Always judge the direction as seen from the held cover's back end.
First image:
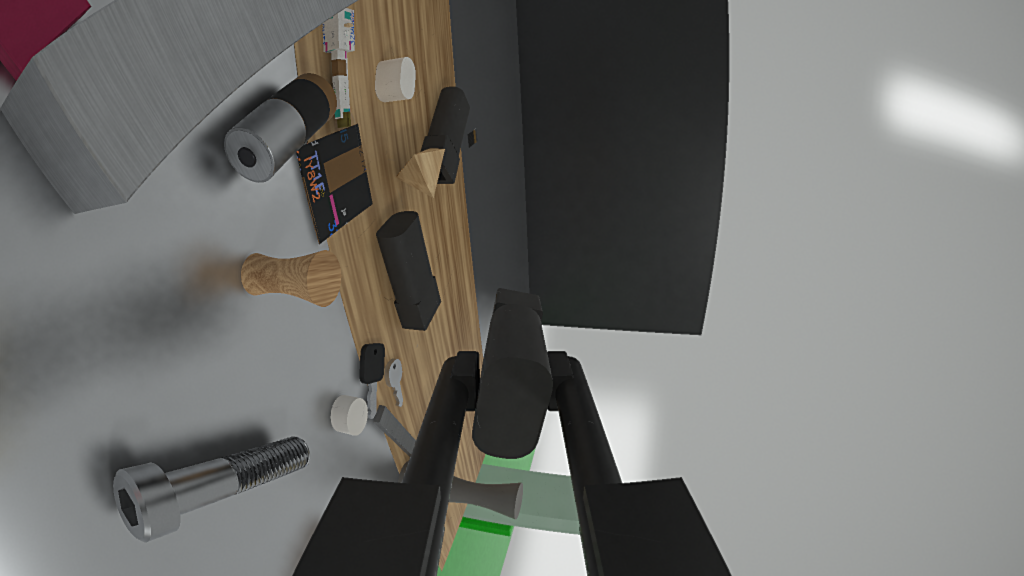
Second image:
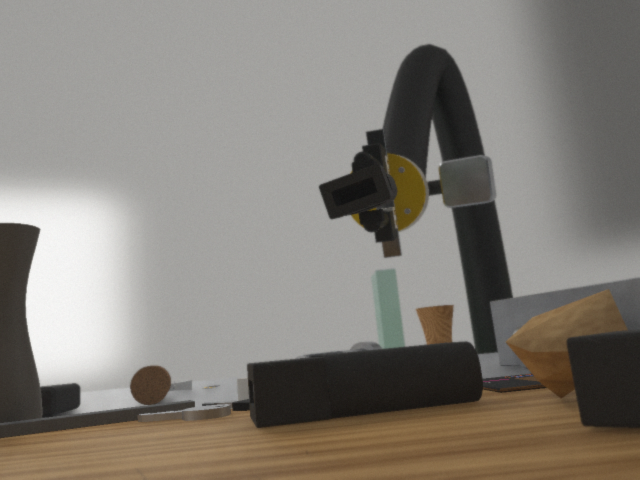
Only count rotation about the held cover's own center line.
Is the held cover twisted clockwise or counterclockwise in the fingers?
Clockwise

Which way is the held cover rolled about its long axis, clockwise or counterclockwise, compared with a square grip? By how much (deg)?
Clockwise, 11 degrees
